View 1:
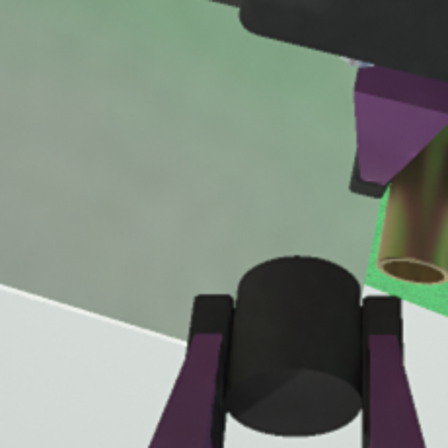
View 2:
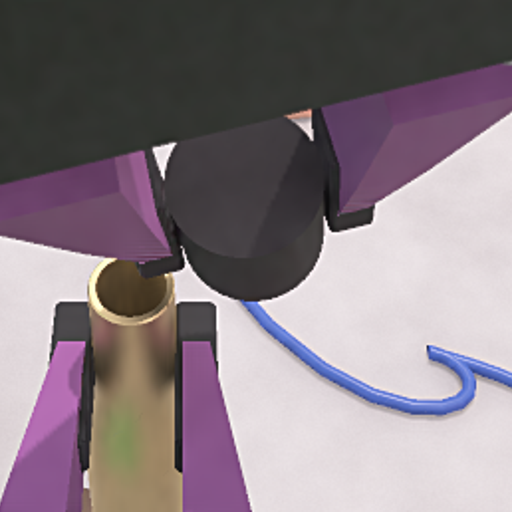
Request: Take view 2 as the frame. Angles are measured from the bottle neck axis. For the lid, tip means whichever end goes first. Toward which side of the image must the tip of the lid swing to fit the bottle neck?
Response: Left

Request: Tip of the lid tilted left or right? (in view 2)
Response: Right

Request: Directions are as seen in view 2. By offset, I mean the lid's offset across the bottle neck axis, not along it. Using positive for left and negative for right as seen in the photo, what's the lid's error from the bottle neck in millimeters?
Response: -14.2 mm

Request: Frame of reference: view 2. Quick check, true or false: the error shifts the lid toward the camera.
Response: False

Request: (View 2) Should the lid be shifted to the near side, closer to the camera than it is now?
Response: Yes

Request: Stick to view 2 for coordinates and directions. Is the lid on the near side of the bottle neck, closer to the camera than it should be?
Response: No

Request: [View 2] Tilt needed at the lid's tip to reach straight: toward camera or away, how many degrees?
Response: Toward, 19°

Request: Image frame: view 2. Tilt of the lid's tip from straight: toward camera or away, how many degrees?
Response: Away, 19°

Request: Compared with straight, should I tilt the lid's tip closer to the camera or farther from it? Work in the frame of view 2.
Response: Closer to the camera.
